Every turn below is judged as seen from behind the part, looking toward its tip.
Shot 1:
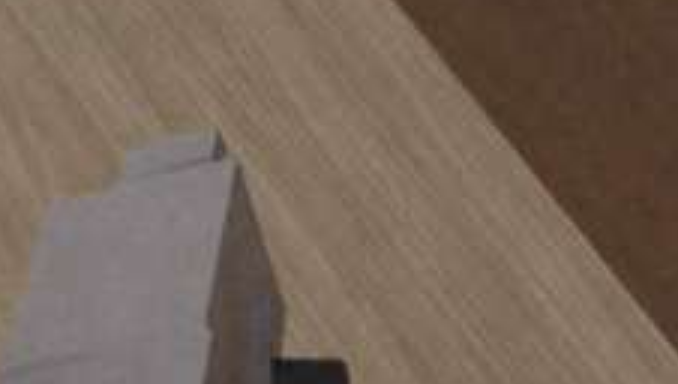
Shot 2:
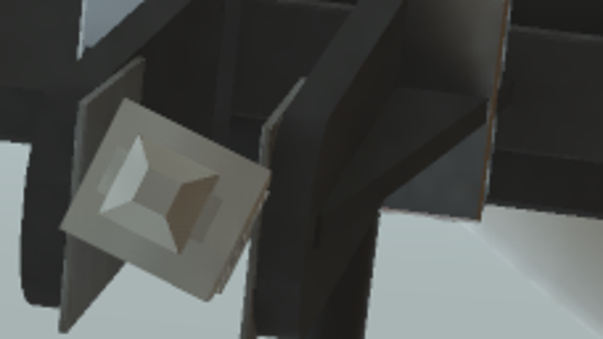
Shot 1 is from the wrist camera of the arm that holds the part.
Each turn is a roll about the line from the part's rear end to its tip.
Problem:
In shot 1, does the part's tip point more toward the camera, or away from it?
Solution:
away

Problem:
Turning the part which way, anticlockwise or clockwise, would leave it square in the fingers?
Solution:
clockwise
